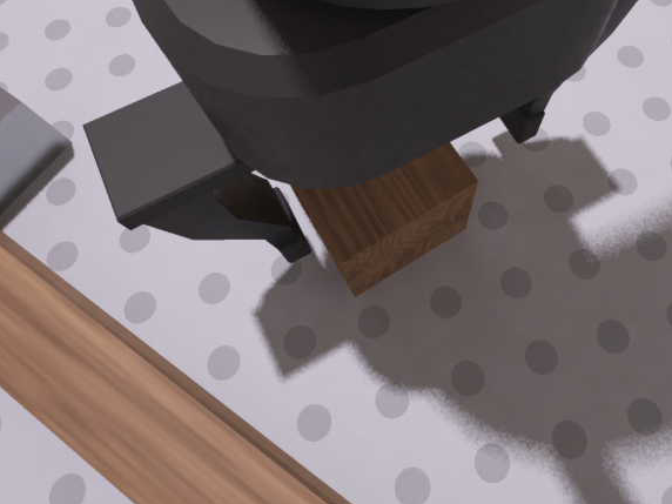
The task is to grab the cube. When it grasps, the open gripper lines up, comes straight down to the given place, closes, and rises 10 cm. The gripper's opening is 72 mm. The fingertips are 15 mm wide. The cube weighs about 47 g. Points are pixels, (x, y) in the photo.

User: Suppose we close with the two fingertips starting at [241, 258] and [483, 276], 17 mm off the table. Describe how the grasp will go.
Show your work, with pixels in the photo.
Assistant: Way in: clear.
The fingers overlap it by 25 mm from their tips.
They meet a corner or a slope.
That's too steep for friction to hold.
Answer: It slips out as the fingers close.
